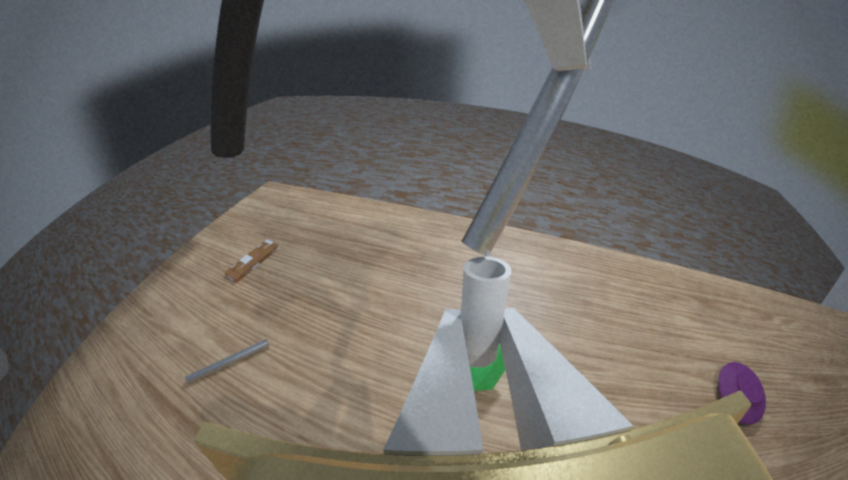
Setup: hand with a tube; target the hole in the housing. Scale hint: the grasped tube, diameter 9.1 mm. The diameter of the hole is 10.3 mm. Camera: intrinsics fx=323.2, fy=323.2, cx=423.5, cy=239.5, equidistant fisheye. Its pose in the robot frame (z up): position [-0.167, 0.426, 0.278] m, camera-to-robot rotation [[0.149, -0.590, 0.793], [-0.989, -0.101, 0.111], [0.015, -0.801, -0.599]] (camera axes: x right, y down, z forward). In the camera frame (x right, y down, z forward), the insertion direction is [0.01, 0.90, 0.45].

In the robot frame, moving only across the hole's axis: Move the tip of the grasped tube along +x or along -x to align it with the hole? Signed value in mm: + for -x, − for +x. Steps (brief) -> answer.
Move right ≈ 4.0 mm, along [-0.04, -1.00, 0.06]
Move to the far side ≈ -4.9 mm, along [0.98, -0.05, -0.17]
x: 4.0 × -0.04 + -4.9 × 0.98 = -5.0 mm
So: +5.0

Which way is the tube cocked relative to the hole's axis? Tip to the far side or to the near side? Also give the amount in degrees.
20 degrees to the near side

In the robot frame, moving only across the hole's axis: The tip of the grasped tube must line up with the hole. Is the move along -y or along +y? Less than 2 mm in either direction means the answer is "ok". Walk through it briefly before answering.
Move right ≈ 4.0 mm, along [-0.04, -1.00, 0.06]
Move to the far side ≈ -4.9 mm, along [0.98, -0.05, -0.17]
y: 4.0 × -1.0 + -4.9 × -0.05 = -3.8 mm
So: -y

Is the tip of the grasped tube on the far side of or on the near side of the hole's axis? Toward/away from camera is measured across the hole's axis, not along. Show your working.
Tip at x=474, y=248, hole at x=487, y=268
Gap along the axis ≈ 3.2 mm
Pushed straight in, it lands at x=474, y=258
Its miss has a component of 8.8 px to the far side
Scale that way ≈ 1.78 px/mm
Offset = 8.8 / 1.78 = 4.9 mm
So: Far side

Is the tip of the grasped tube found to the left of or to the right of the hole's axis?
Left

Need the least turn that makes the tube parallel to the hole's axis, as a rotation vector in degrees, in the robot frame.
[-25, -18, 5]

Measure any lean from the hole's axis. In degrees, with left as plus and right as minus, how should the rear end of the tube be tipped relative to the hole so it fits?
+24°

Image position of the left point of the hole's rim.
x=469, y=266

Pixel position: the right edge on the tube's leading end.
x=488, y=256

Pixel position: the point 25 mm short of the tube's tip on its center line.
x=516, y=171

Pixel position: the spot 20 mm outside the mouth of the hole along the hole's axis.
x=493, y=199

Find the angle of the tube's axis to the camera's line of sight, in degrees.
83

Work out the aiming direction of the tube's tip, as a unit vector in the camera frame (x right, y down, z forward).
[-0.46, 0.87, 0.18]

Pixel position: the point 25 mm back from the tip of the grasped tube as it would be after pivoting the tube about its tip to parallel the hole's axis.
x=479, y=162

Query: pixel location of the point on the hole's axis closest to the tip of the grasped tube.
x=488, y=258
